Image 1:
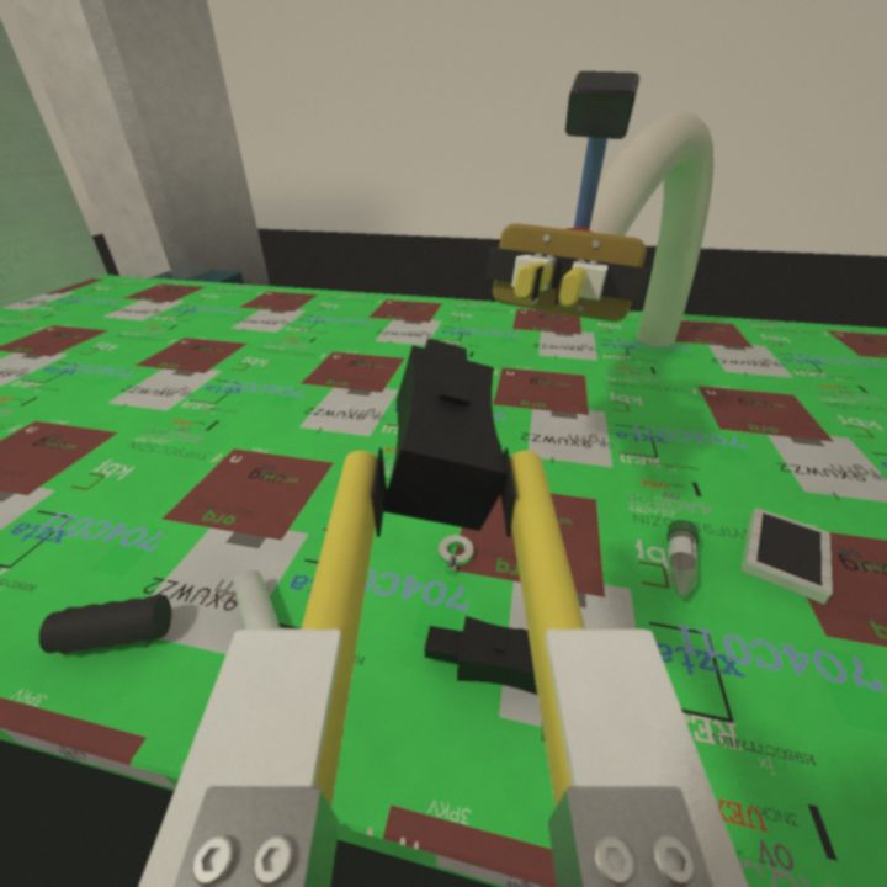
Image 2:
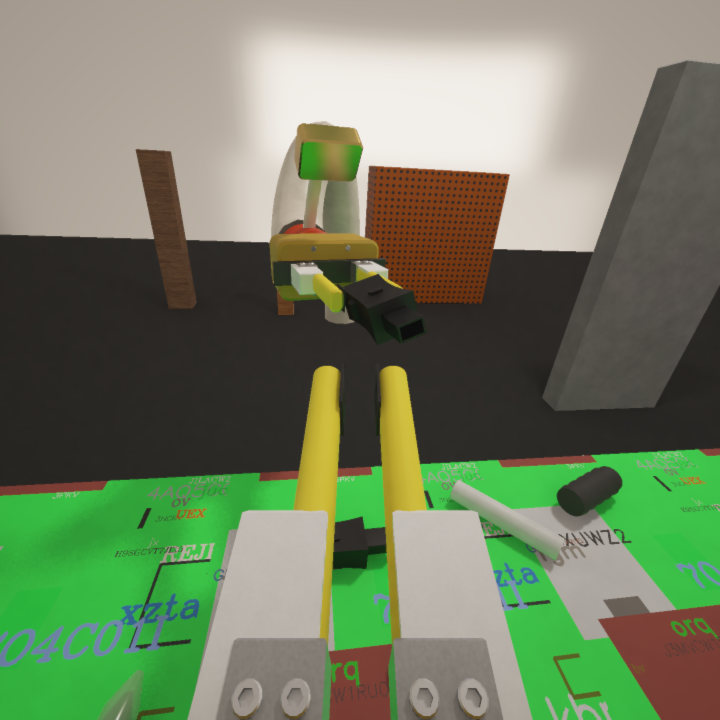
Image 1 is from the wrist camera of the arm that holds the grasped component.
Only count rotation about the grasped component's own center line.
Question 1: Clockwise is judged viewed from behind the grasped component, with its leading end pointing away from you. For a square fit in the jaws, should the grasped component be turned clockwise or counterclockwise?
Counterclockwise

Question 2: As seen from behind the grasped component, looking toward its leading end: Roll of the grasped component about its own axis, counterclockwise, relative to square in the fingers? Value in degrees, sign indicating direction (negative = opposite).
-17

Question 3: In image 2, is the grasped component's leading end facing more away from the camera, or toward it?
Toward

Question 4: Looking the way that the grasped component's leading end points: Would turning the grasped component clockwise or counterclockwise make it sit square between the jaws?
Counterclockwise

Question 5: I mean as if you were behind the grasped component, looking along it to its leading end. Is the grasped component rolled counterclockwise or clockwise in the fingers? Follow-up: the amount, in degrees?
Clockwise, 17 deg
